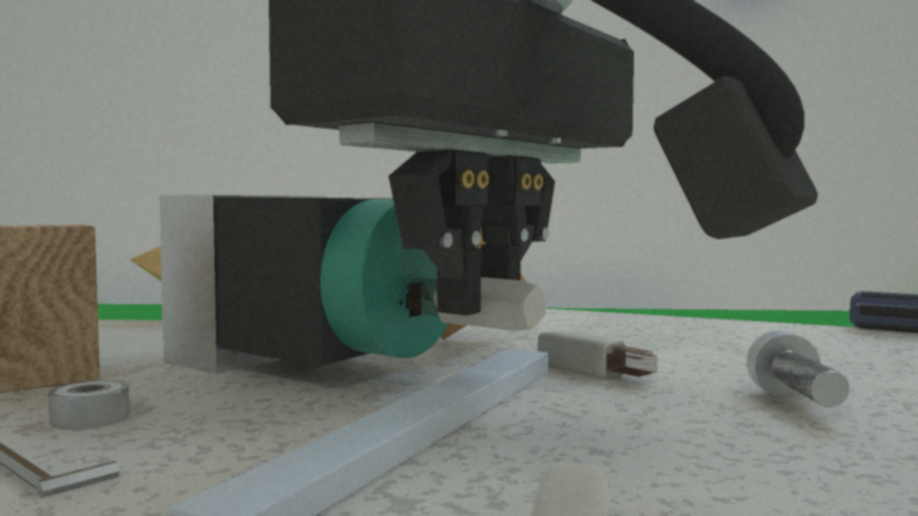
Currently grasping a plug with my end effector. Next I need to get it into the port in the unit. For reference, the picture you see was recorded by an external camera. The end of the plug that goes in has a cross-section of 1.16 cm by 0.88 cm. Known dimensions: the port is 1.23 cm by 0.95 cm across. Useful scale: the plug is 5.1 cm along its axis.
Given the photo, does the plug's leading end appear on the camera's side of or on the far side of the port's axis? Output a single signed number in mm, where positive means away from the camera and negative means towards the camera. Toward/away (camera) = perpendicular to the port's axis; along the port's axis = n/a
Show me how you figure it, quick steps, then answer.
Tip at (415, 295), port at (415, 299)
Gap along the axis ≈ 0.3 mm
Pushed straight in, it lands at (414, 295)
Its miss has a component of 1.4 px towards the camera
Scale that way ≈ 1.66 px/mm
Offset = 1.4 / 1.66 = 0.8 mm
So: -0.8

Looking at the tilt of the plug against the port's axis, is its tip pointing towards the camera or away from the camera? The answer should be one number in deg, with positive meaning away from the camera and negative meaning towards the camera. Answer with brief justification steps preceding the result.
If it were straight, the plug would be seen about 52° from end-on
It's seen about 50° from end-on
Its rear end leans 52 - 50 = 2° towards the camera, so its tip points away from the camera
So: +2

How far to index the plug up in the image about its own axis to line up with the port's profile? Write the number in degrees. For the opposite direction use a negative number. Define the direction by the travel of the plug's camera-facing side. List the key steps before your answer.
Across its tip, its midline runs from (410, 281) to (419, 308)
Matched to the port, that would run from (415, 279) to (415, 311)
So it's rolled about 25° down in the image
So: +25
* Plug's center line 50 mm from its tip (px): (531, 307)
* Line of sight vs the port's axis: 52 degrees
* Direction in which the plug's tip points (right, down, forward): [-0.80, -0.04, 0.60]
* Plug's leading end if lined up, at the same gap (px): (416, 299)
